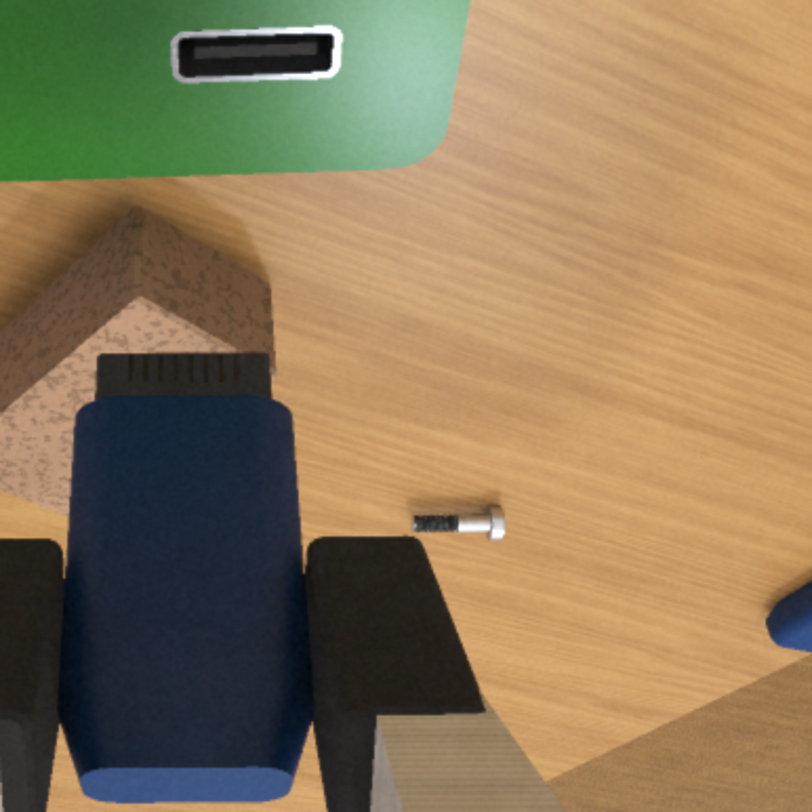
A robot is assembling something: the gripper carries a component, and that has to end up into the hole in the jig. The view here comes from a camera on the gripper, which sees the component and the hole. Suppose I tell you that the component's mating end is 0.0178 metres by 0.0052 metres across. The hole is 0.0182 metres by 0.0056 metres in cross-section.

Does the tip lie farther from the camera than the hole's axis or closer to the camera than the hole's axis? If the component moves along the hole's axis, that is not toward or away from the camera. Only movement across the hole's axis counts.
Farther
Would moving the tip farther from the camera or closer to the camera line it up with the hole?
Closer
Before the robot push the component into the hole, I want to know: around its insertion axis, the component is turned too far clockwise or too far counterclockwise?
Too far clockwise
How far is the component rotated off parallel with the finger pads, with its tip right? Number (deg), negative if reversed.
0.0
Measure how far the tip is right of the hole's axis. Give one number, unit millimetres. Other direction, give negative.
-9.2
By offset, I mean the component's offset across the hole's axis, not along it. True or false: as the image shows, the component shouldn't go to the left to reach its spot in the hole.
True
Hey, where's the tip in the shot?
(183, 367)
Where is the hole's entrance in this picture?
(255, 55)
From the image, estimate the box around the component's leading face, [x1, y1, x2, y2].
[96, 350, 269, 383]
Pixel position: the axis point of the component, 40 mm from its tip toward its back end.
(185, 734)
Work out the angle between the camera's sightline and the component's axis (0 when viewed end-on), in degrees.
51.0°
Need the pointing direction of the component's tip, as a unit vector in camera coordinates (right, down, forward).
[0.00, -0.81, 0.59]
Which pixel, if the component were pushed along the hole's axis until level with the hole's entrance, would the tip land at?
(181, 123)
